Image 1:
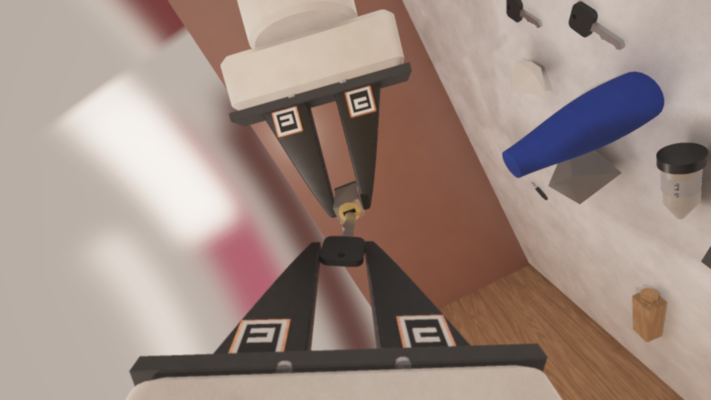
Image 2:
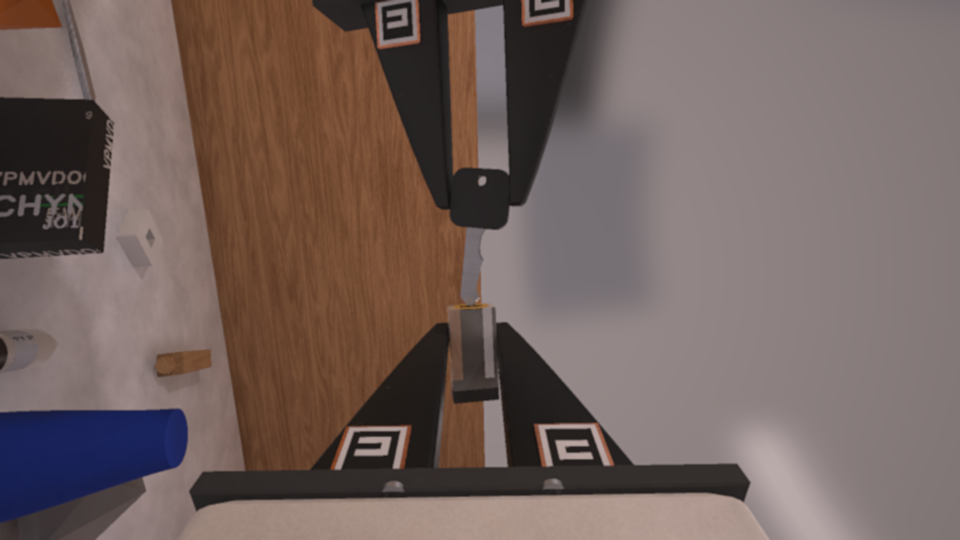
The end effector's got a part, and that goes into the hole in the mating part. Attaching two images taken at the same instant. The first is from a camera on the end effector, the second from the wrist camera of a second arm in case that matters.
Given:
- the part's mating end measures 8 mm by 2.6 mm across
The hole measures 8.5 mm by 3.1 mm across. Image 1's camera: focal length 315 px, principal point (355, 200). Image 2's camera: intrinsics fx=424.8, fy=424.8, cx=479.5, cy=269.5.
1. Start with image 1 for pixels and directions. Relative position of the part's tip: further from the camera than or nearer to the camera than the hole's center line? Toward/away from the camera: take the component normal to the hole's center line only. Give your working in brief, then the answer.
Image 1: leading end at (350, 214), hole at (349, 212)
Image 2: leading end at (470, 304), hole at (470, 306)
Let g be the gap along the axis, d the offset away from image 1's camera, and s the offset to the right in image 1
s ≈ 0.4 mm
In image 1 it looks 1.3 mm out along the axis: 0.44 g + 0.9 d = 1.3
In image 2 it looks 0.6 mm out along the axis: 0.99 g + 0.15 d + 0.03 s = 0.6
Solving: g = 0.4 mm, d = 1.2 mm
Answer: Further
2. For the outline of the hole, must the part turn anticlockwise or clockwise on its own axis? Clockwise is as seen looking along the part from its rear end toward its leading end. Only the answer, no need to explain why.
Anticlockwise
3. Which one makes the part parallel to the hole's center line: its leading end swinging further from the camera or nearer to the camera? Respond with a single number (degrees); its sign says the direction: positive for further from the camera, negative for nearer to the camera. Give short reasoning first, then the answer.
Leading end at (350, 214)
50 mm back along its center line: (341, 260)
If it were straight, that would be at (354, 257)
The difference has a component of 2.0 px further from the camera
At about 1.65 px/mm, that's 2.0 / 1.65 = 1.2 mm
Its rear end leans asin(1.2 / 50) = 1° that way, so its leading end points nearer to the camera
Answer: 1
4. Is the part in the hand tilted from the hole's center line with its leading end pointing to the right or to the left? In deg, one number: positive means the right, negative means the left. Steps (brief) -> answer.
Leading end at (350, 214)
50 mm back along its center line: (341, 260)
If it were straight, that would be at (354, 257)
The difference has a component of 13.4 px to the left
At about 1.97 px/mm, that's 13.4 / 1.97 = 6.8 mm
Its rear end leans asin(6.8 / 50) = 8° that way, so its leading end points to the right
Answer: 8
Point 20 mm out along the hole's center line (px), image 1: (350, 226)
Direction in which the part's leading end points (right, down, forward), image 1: [0.08, -0.43, 0.90]
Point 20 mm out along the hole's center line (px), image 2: (468, 254)
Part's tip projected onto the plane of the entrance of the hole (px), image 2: (470, 305)
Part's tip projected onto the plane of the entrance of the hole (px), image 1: (350, 213)
